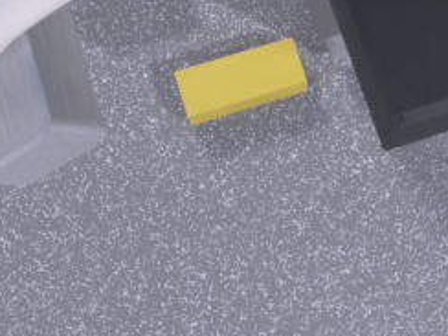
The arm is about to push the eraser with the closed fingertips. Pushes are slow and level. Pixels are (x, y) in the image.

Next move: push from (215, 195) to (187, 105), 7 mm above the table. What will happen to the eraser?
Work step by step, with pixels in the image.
In the image, it goes mostly up.
The center of mass is at (241, 81).
The push's line passes left of the center of mass.
Pushing up, left of the center of mass, turns it clockwise.
Answer: It slides, and turns clockwise by about 15° (seen from above).
